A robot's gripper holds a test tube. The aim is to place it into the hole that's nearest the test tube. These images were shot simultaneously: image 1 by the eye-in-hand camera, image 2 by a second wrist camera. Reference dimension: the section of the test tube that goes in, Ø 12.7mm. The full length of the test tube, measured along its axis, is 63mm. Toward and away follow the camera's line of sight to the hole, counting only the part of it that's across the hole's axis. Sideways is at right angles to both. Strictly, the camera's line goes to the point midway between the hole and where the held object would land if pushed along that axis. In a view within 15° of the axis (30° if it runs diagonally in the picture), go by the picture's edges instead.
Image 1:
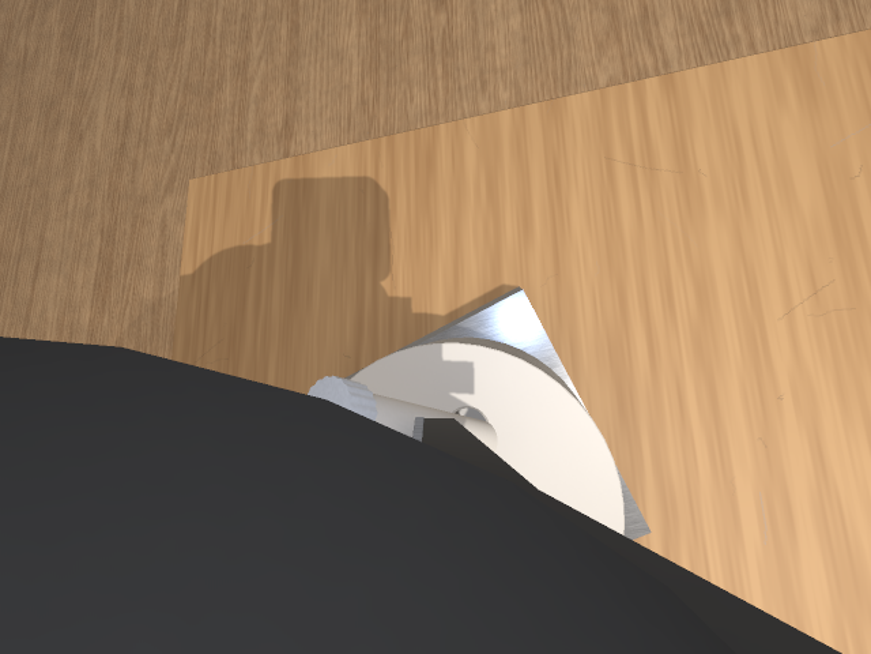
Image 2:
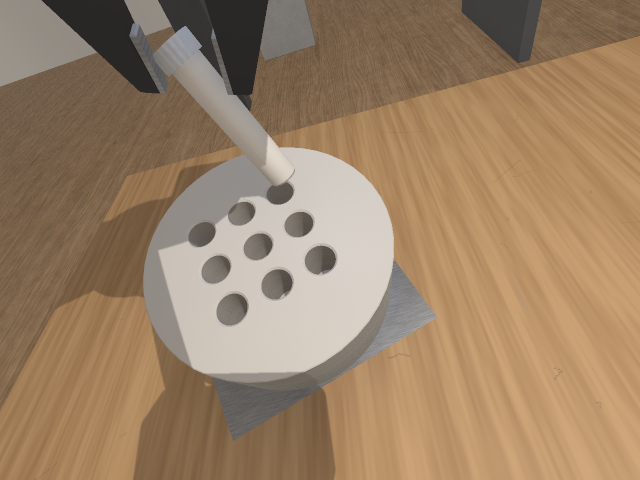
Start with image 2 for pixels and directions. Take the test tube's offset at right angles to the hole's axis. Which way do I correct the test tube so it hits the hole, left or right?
left
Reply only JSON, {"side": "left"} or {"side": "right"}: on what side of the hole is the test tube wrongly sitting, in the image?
{"side": "right"}
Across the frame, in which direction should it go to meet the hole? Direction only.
left
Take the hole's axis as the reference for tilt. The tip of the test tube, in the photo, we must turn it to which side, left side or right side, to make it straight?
left
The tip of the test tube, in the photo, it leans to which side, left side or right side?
right
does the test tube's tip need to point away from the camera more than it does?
yes
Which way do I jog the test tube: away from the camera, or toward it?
away
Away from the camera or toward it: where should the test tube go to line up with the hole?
Away from it
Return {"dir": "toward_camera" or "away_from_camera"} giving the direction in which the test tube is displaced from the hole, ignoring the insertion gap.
{"dir": "toward_camera"}
